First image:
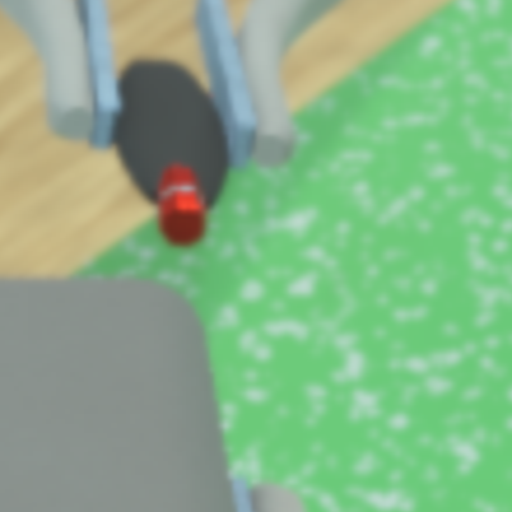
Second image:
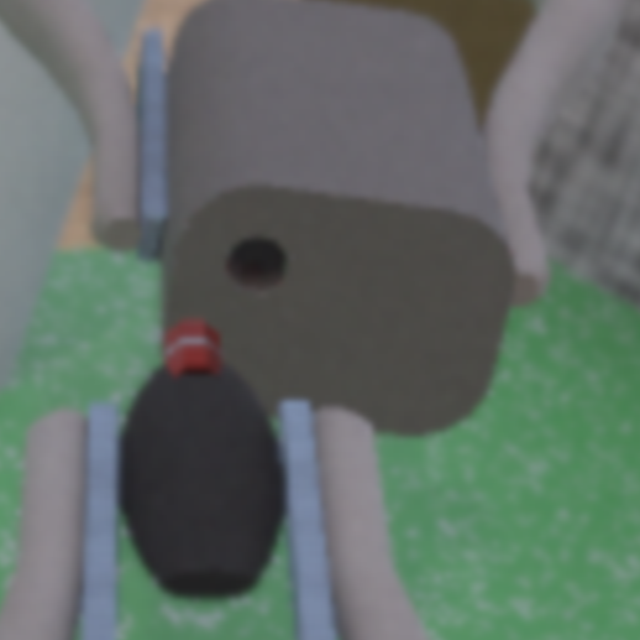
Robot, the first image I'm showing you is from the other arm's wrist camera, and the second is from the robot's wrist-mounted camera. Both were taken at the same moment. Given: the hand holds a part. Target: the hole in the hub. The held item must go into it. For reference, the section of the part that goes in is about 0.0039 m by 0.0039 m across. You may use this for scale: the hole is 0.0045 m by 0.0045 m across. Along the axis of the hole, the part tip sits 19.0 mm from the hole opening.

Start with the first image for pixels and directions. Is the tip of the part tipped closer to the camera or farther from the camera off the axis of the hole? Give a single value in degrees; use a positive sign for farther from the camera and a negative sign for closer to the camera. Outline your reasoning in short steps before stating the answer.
Tip at [183, 227]
30 mm back along its center line: [160, 82]
If it were straight, that would be at [161, 97]
The difference has a component of 15.0 px closer to the camera
At about 9.94 px/mm, that's 15.0 / 9.94 = 1.5 mm
Its tail end leans asin(1.5 / 30) = 3° that way, so its tip points farther from the camera
Answer: 3
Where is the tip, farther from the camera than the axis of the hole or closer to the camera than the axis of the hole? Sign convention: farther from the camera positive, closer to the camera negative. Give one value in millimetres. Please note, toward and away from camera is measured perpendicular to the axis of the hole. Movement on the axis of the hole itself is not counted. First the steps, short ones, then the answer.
The first image: tip at [183, 227], hole at [125, 357]
The second image: tip at [192, 344], hole at [257, 264]
Let g be the gap along the axis, d the offset away from the first image's camera, and s the offset to the right in the first image
s ≈ 6.1 mm
In the first image it looks 10.3 mm out along the axis: 0.46 g - 0.89 d + 0.03 s = 10.3
In the second image it looks 5.3 mm out along the axis: 0.45 g + 0.82 d - 0.34 s = 5.3
Solving: g = 19.1 mm, d = -1.5 mm
Answer: -1.5
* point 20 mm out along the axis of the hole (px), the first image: [113, 250]
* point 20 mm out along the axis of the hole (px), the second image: [268, 391]
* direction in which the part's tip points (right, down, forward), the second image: [-0.01, -0.40, 0.92]
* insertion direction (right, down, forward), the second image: [0.00, -0.45, 0.89]
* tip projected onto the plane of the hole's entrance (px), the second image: [188, 226]
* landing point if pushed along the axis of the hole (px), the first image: [201, 328]
